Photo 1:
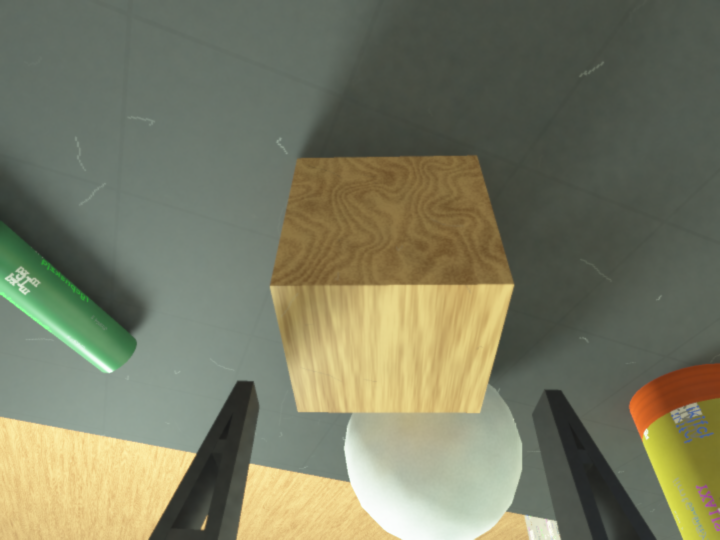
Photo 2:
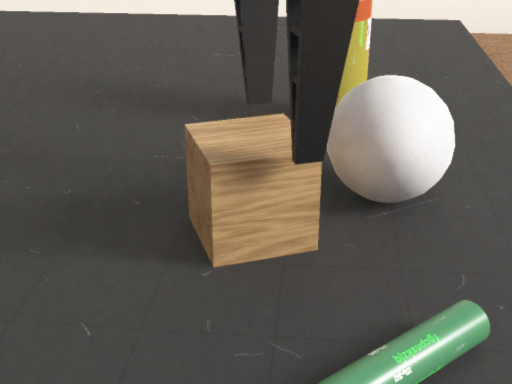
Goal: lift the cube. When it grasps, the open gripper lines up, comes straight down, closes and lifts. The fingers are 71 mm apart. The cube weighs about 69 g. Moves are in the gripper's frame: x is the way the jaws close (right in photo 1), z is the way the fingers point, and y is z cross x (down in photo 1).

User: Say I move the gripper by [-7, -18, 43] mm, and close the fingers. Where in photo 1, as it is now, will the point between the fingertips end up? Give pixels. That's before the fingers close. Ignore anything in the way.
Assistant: [371, 232]

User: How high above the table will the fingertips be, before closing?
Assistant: 7 mm

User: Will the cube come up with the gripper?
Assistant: Yes.
